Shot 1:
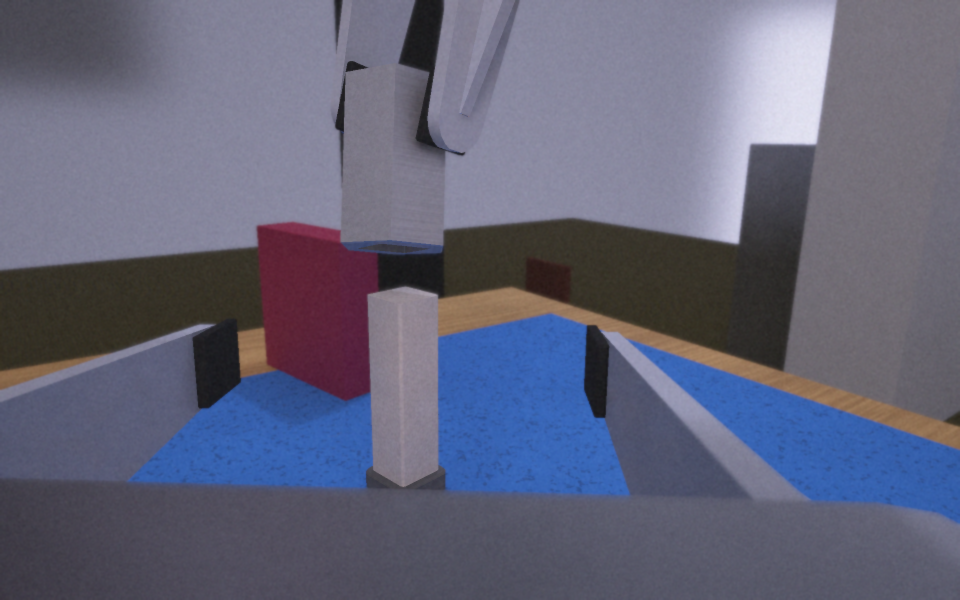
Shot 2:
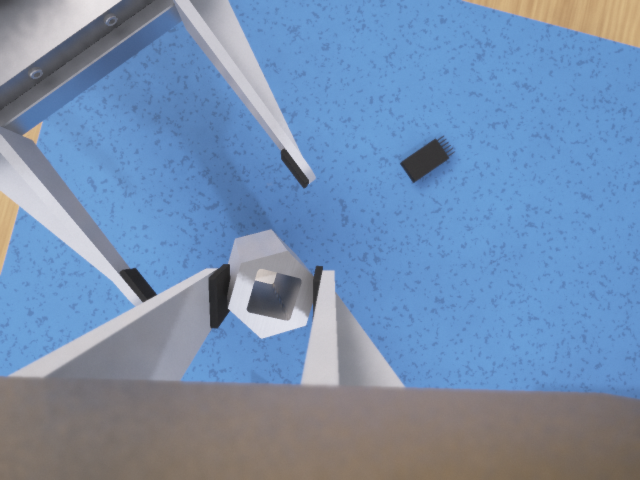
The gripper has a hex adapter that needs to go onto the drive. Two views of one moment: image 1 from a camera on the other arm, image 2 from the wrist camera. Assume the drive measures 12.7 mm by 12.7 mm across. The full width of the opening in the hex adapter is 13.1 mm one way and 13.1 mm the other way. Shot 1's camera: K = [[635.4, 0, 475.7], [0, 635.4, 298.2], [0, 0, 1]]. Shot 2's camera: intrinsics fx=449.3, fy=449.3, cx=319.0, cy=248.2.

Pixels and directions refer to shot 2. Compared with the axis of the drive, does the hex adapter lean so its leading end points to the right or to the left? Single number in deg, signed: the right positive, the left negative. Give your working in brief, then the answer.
Leading end at x=261, y=263
30 mm back along its center line: x=270, y=286
If it were straight, that would be at x=252, y=263
The difference has a component of 17.8 px to the right
At about 3.33 px/mm, that's 17.8 / 3.33 = 5.3 mm
Its back end leans asin(5.3 / 30) = 10° that way, so its leading end points to the left
So: -10
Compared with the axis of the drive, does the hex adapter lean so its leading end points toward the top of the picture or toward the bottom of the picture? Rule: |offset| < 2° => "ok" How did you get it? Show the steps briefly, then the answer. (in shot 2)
Leading end at x=261, y=263
30 mm back along its center line: x=270, y=286
If it were straight, that would be at x=252, y=263
The difference has a component of 22.8 px toward the bottom of the picture
At about 3.32 px/mm, that's 22.8 / 3.32 = 6.9 mm
Its back end leans asin(6.9 / 30) = 13° that way, so its leading end points toward the top of the picture
So: up
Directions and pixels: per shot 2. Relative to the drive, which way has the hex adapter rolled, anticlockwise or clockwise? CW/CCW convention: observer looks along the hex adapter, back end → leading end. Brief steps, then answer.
Across its leading end, its midline runs from x=230, y=256 to x=291, y=271
Matched to the drive, that would run from x=229, y=262 to x=292, y=265
So it's rolled about 12° clockwise
So: clockwise
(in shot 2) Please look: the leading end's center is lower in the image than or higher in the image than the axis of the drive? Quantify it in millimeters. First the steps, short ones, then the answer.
Leading end at x=261, y=263, drive at x=263, y=270
Gap along the axis ≈ 11.8 mm
Pushed straight on, it lands at x=263, y=263
Its miss has a component of 6.9 px toward the top of the picture
Scale that way ≈ 2.54 px/mm
Offset = 6.9 / 2.54 = 2.7 mm
So: 2.7 mm higher
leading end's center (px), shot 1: x=393, y=248
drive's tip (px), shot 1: x=402, y=294
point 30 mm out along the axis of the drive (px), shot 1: x=400, y=170
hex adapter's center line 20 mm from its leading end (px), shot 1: x=395, y=165
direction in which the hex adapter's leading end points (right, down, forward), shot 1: [-0.02, 1.00, -0.04]
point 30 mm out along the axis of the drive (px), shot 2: x=256, y=272
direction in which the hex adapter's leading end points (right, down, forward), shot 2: [-0.22, -0.20, 0.96]
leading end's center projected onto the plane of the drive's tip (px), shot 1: x=394, y=296
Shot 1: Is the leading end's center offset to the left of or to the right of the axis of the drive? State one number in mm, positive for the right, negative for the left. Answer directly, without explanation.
-2.0
